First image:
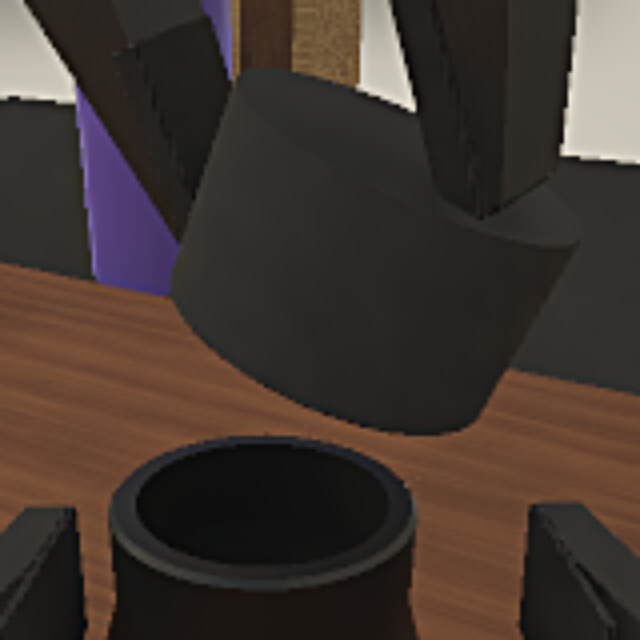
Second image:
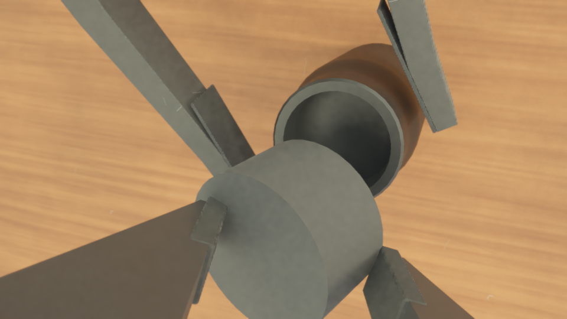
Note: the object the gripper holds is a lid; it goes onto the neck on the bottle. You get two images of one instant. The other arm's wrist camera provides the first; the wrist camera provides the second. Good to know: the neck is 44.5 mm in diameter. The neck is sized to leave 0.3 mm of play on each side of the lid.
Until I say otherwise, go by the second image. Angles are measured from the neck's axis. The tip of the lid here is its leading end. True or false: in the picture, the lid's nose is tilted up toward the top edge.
True

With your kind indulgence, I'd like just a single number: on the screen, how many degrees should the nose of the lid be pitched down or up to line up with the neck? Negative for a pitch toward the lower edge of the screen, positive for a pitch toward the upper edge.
-6°

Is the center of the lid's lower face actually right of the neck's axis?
No

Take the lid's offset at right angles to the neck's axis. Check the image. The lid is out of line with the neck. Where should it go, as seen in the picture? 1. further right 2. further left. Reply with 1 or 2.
1

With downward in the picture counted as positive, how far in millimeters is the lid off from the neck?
+17 mm

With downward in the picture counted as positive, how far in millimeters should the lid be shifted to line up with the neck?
-17 mm
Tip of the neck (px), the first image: (262, 498)
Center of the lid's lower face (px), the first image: (329, 337)
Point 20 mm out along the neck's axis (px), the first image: (262, 366)
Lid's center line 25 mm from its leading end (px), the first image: (404, 170)
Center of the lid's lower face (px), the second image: (313, 213)
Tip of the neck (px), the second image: (335, 145)
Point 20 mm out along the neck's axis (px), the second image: (319, 164)
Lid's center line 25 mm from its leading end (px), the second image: (260, 252)
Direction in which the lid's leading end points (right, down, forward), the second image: [0.63, -0.34, 0.70]
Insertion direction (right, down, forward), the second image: [0.32, -0.31, 0.90]
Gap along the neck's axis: 19 mm
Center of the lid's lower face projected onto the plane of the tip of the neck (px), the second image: (328, 191)
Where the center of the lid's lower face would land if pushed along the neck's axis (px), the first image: (325, 455)
